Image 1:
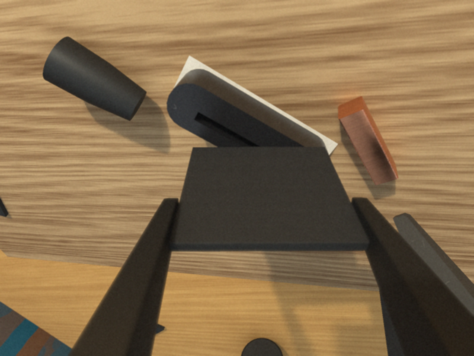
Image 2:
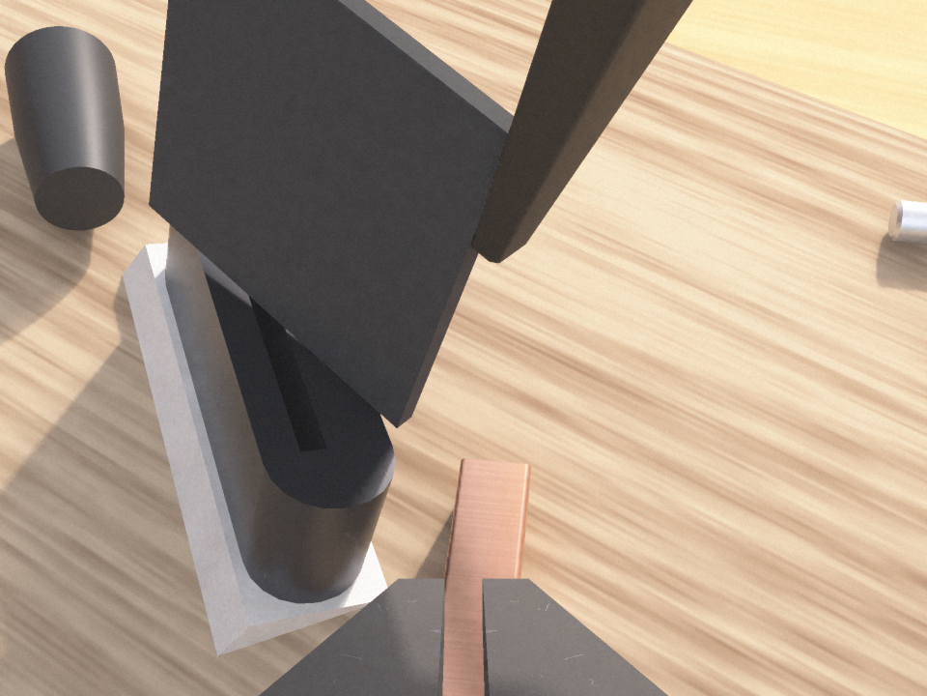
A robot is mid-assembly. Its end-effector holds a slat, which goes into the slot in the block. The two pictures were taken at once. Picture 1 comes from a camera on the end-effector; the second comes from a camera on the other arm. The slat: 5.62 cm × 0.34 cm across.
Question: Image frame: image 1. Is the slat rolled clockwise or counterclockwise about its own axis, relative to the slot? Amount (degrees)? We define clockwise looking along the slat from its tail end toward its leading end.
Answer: Counterclockwise, 29.9°
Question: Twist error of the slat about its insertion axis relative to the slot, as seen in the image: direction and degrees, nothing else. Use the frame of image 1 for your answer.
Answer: counterclockwise 29.9°
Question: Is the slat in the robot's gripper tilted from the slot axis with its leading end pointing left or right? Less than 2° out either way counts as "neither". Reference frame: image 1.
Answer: Left
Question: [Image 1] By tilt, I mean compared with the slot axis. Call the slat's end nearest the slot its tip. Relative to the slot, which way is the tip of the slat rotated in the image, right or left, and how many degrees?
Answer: Left, 3.6 degrees
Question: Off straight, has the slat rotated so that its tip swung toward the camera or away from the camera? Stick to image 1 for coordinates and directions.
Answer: Toward the camera
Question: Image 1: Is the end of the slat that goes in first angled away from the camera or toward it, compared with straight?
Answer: toward
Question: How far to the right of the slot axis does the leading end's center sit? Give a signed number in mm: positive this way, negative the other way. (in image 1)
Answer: +1.9
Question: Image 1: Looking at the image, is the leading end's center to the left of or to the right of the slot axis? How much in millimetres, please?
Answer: Right, 1.9 mm
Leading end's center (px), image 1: (258, 150)
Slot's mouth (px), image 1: (254, 148)
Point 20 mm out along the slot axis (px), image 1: (253, 170)
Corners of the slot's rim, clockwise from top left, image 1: (198, 111), (310, 174), (305, 181), (193, 119)
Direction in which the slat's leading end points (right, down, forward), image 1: [-0.01, -0.53, 0.85]
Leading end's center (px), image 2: (275, 308)
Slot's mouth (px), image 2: (265, 309)
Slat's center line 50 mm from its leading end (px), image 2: (333, 56)
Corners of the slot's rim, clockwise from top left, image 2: (214, 192), (237, 191), (327, 448), (300, 452)
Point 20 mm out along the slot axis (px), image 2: (283, 216)
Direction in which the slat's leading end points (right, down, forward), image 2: [-0.27, 0.61, 0.75]
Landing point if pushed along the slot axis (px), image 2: (274, 316)
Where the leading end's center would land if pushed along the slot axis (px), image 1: (258, 148)
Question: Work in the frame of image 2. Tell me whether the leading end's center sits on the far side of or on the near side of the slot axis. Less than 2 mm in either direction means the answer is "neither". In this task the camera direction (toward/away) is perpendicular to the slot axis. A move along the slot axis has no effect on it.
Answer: neither
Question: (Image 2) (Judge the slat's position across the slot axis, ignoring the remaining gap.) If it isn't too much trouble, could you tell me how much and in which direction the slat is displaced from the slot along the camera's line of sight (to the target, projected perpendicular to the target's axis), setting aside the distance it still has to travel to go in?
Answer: 1.2 mm toward the camera
